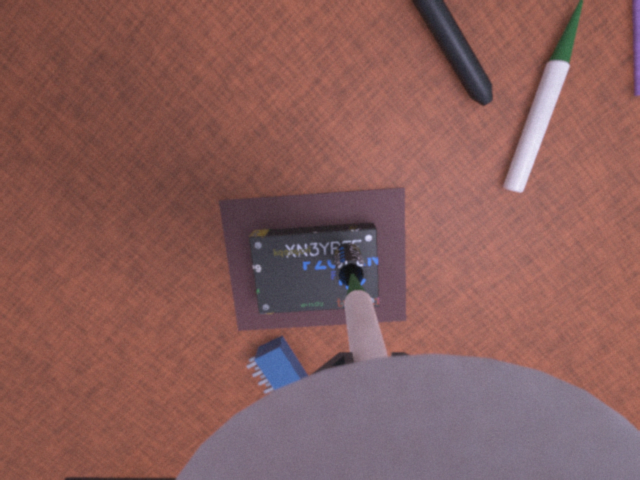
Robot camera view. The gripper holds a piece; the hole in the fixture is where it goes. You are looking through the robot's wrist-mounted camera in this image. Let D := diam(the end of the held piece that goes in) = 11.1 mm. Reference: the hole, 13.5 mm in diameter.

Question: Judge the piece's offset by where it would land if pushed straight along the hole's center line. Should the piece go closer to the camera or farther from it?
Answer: Farther
